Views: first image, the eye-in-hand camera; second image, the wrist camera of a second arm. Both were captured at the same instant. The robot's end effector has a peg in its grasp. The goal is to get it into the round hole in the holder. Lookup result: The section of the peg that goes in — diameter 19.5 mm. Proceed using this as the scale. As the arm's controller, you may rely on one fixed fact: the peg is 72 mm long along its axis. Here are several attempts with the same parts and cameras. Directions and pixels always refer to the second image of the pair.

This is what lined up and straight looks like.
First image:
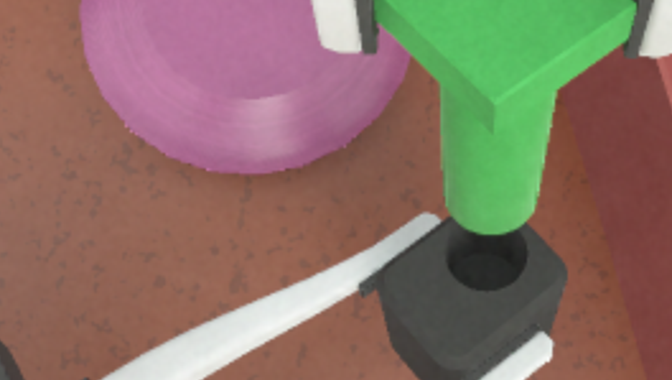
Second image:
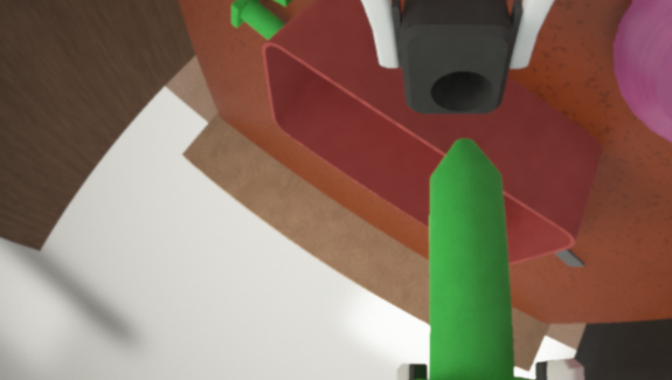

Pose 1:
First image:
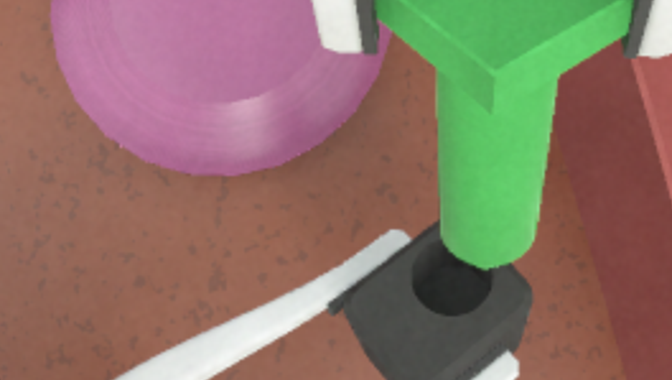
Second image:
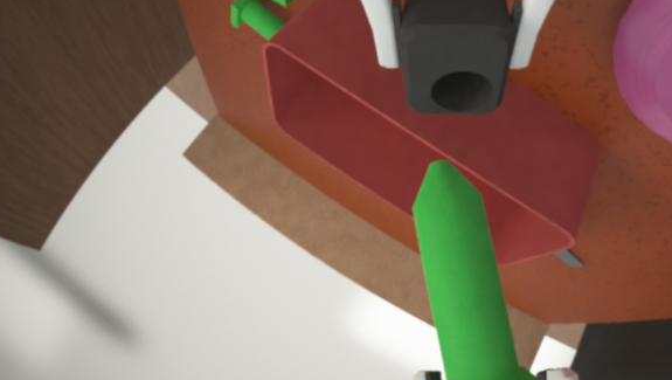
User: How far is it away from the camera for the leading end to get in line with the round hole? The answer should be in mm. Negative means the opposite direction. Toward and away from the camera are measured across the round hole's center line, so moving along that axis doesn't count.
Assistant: -3.3

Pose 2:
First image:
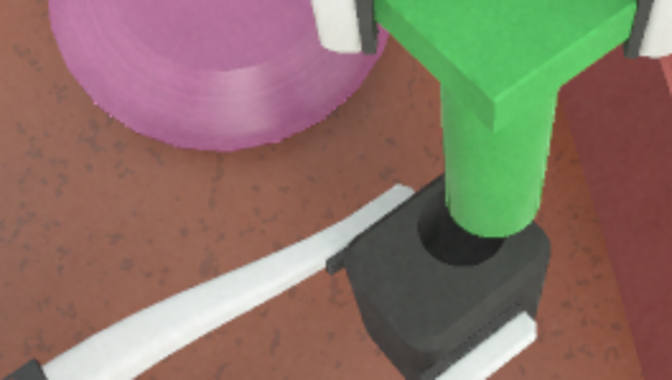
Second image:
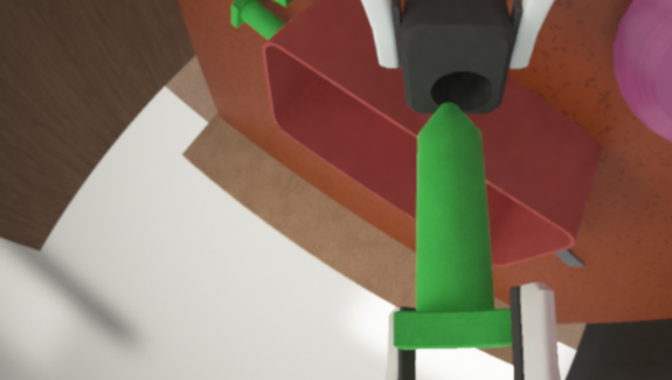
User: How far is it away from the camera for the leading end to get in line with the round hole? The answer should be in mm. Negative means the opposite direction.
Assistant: -4.5

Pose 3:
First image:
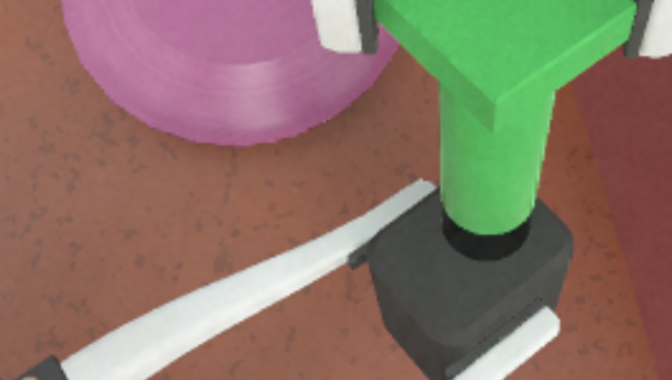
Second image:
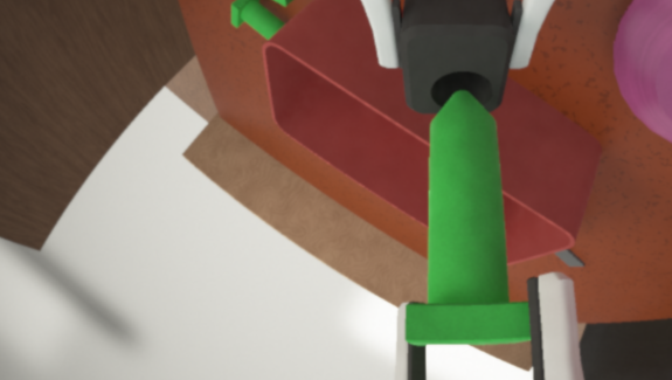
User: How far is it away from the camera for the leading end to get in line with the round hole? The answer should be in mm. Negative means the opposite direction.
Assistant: 0.0
